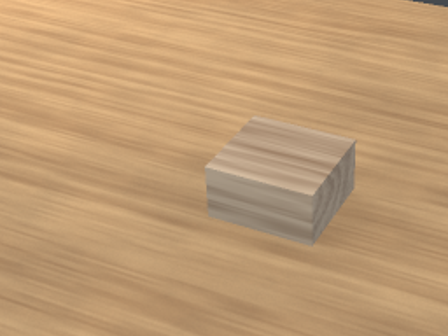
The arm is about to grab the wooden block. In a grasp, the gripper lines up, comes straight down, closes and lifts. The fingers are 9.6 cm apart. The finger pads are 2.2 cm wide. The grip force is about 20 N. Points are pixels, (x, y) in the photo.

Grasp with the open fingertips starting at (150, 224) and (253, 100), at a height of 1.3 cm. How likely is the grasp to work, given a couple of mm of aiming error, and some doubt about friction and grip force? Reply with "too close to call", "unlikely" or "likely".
too close to call
